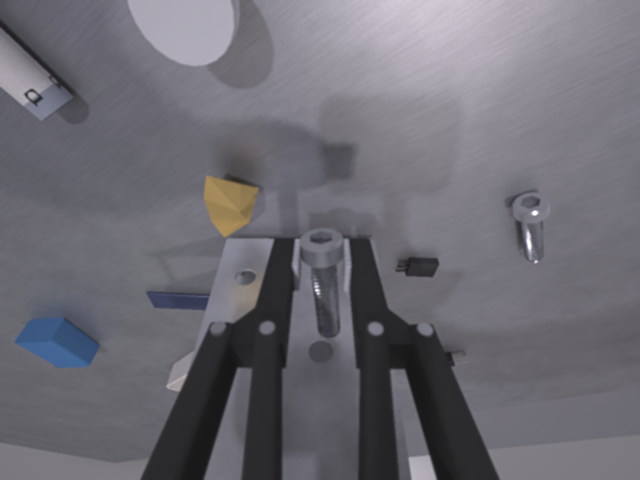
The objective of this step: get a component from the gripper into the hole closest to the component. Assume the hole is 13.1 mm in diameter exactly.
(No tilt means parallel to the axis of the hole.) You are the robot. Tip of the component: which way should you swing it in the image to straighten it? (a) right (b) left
b
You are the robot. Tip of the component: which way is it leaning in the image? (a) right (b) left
a
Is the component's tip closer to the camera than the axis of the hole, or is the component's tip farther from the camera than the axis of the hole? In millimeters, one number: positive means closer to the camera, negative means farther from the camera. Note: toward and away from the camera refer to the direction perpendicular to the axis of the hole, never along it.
-6
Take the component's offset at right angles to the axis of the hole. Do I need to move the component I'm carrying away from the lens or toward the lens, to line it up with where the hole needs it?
I need to move it toward the lens.
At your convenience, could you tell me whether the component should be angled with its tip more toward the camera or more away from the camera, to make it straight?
Away
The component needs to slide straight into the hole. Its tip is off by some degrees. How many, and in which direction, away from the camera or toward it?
14.4 degrees, toward the camera.
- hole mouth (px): [320, 350]
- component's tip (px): [329, 330]
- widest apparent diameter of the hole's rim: 25 px
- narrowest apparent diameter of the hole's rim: 24 px
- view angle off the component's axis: 42.4 degrees
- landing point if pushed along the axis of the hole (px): [328, 339]
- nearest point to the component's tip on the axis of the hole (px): [320, 341]
